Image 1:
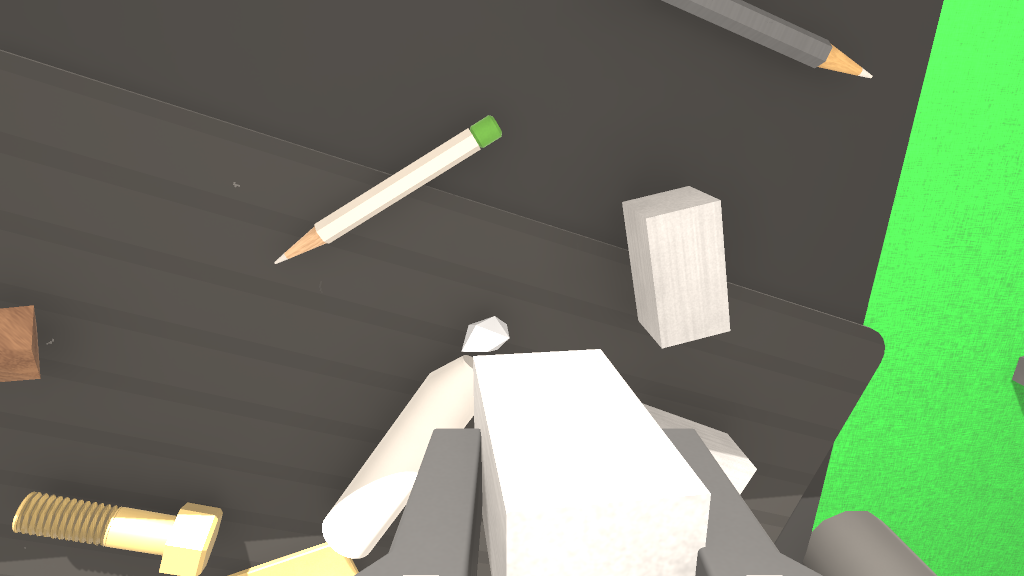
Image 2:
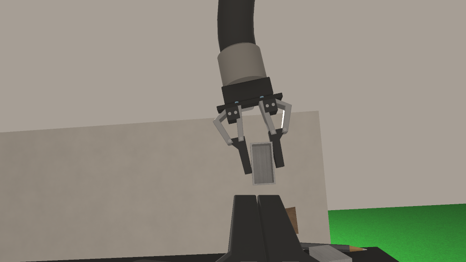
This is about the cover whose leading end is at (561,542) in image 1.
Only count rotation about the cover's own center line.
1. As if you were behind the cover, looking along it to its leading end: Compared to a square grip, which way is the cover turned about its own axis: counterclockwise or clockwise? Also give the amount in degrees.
8.3° counterclockwise
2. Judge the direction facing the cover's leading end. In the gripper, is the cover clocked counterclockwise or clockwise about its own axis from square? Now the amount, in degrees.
8.3° clockwise
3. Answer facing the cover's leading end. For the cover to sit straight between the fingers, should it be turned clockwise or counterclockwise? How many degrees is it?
8.3° counterclockwise
